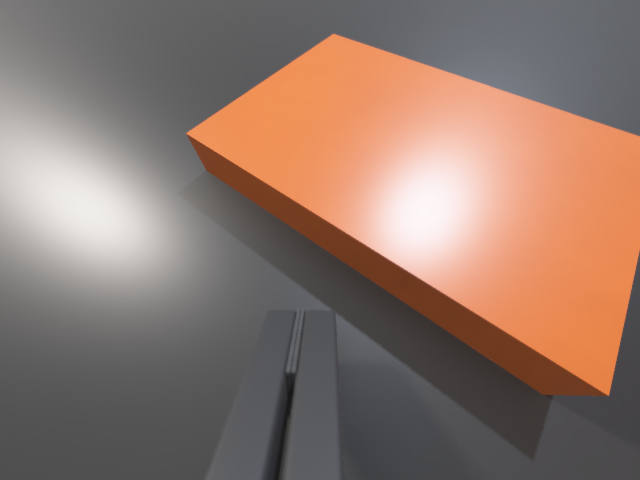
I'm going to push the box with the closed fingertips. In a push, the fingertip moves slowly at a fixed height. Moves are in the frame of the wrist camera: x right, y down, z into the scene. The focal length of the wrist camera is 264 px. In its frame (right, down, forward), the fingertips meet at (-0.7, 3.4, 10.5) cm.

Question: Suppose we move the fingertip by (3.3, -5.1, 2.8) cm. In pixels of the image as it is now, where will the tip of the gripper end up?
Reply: (371, 206)

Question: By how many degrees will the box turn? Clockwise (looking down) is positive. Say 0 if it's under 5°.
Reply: 0
